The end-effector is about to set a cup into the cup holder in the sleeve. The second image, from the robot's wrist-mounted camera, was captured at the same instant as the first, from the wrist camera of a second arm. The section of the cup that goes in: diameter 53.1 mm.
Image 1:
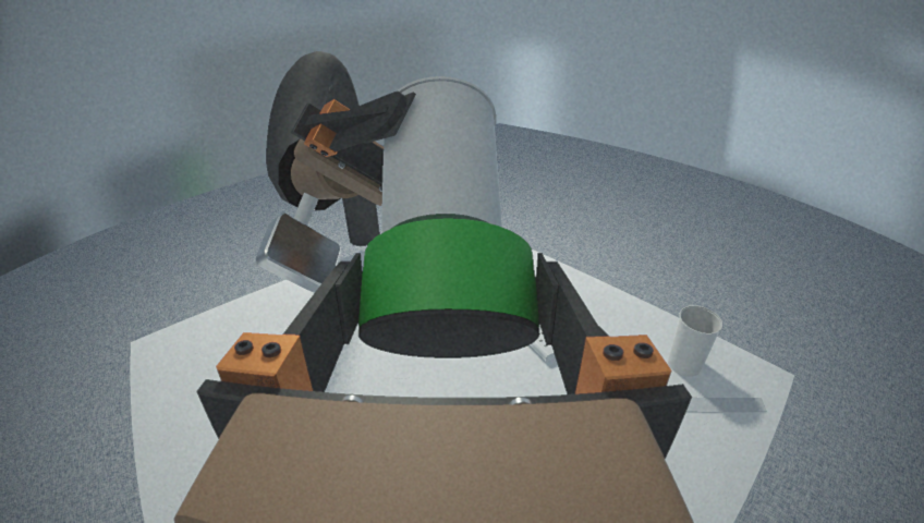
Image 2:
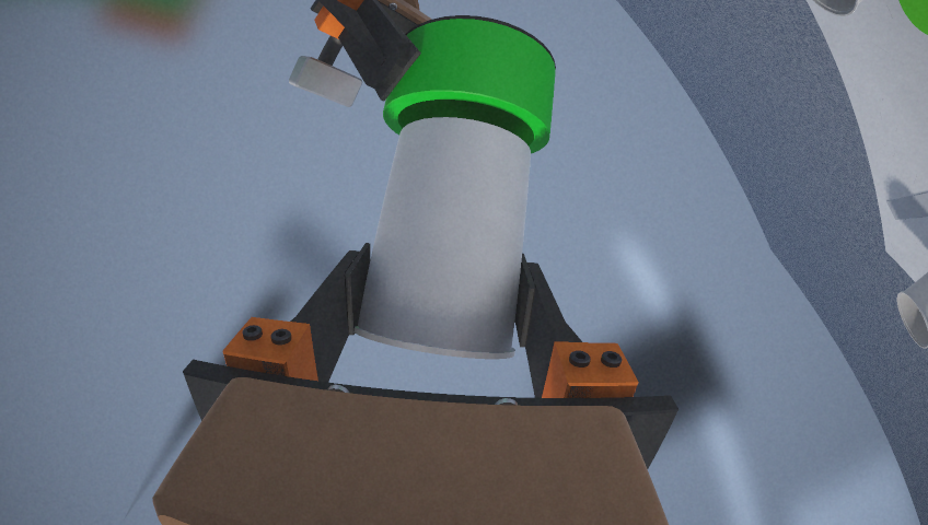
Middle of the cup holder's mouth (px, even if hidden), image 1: (448, 261)
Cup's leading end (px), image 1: (442, 246)
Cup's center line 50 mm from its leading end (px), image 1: (440, 158)
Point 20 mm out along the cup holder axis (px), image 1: (448, 219)
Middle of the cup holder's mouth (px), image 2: (465, 130)
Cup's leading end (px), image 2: (465, 146)
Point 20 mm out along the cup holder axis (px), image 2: (458, 175)
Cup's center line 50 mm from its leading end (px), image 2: (445, 269)
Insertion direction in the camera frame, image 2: [0.15, -0.99, 0.05]
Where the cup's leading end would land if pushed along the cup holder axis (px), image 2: (468, 126)
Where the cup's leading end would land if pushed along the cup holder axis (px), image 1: (442, 265)
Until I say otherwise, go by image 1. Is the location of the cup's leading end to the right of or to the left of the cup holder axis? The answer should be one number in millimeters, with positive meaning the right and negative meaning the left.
-2.6
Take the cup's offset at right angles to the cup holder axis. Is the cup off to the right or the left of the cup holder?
It's off to the left.
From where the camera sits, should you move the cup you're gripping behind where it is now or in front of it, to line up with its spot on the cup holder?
In front
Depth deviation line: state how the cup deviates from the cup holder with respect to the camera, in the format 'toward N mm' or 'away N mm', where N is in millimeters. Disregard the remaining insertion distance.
away 4.1 mm
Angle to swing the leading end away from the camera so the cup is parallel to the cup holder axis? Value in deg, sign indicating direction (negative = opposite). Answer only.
1
